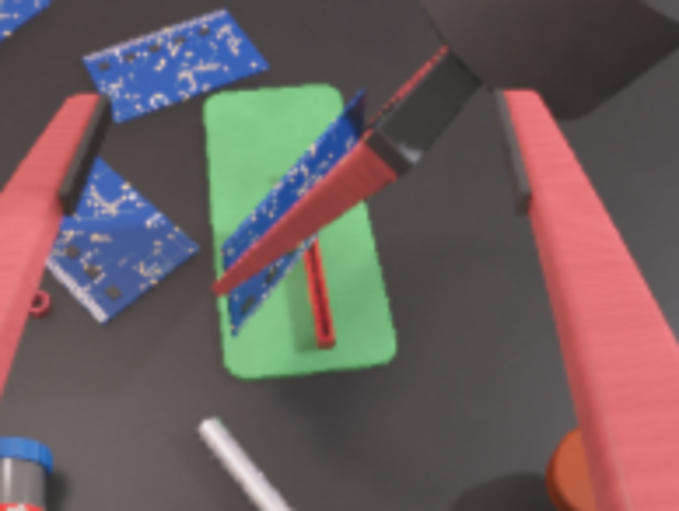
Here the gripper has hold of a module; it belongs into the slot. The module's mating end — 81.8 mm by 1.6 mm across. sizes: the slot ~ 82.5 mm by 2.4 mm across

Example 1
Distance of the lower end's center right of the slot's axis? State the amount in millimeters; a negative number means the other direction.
-4.7

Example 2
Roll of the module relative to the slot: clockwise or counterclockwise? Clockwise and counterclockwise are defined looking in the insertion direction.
clockwise

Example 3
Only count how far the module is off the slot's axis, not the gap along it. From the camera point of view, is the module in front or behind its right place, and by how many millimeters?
In front, 19.6 mm

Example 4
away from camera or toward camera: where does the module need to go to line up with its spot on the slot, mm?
away from camera, 19.6 mm

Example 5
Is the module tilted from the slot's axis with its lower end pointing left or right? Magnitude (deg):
0°
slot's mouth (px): [311, 247]
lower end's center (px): [298, 257]
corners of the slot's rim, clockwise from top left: [296, 172], [301, 171], [329, 333], [322, 333]
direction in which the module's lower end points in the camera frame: [-0.04, 0.70, 0.71]
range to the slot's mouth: 33.7 cm
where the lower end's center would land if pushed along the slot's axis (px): [298, 288]
